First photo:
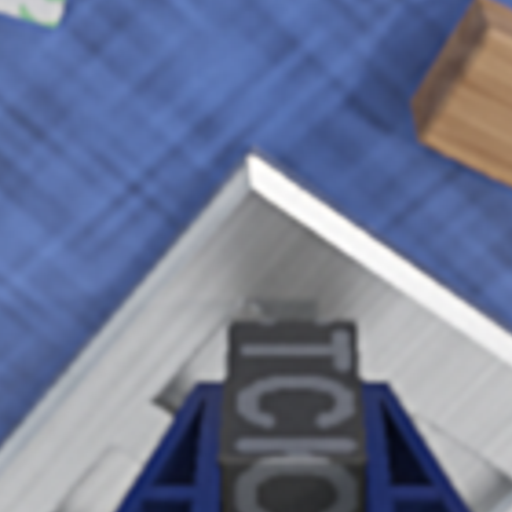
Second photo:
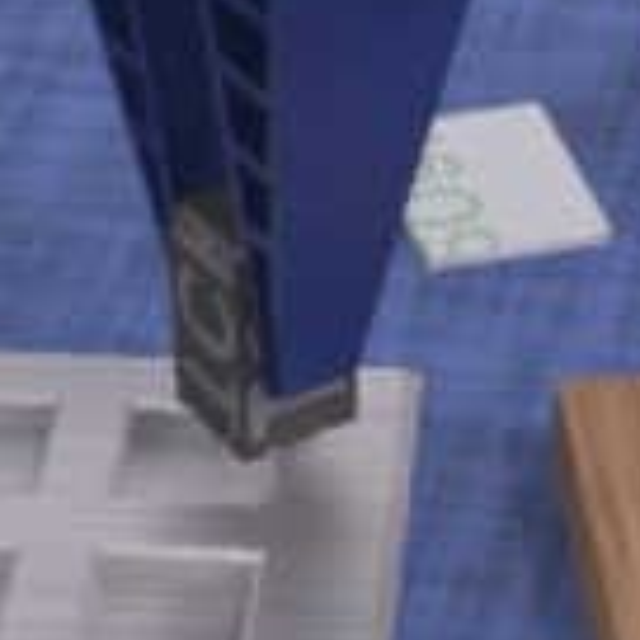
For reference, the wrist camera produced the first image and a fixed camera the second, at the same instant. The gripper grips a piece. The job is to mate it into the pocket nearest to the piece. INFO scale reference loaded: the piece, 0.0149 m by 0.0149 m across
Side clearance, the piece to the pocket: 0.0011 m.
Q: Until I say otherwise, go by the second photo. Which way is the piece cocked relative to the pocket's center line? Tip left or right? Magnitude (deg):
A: 0 deg
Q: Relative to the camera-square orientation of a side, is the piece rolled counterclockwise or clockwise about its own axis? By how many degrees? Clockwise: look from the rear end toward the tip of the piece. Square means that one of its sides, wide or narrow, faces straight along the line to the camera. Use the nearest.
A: counterclockwise, 31 deg
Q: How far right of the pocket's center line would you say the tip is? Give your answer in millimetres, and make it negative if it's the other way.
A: 7.8
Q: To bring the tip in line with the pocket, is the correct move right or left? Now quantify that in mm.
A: left, 7.8 mm
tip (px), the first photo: (292, 372)
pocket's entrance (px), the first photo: (257, 390)
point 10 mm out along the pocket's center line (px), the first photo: (255, 440)
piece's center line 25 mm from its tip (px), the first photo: (292, 509)
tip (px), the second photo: (266, 410)
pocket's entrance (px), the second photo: (199, 450)
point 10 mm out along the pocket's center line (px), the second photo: (195, 379)
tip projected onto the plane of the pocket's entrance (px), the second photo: (267, 450)
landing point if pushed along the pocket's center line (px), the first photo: (292, 346)
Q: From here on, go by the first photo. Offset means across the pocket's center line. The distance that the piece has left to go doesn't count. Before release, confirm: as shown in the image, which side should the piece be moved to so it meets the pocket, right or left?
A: Left
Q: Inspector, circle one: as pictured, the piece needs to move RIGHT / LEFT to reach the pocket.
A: Left
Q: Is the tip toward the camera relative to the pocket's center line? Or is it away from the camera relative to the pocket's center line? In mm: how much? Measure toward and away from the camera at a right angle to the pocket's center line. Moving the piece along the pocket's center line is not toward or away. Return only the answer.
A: toward, 6.6 mm
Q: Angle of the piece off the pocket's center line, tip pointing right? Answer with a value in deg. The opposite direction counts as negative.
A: 0
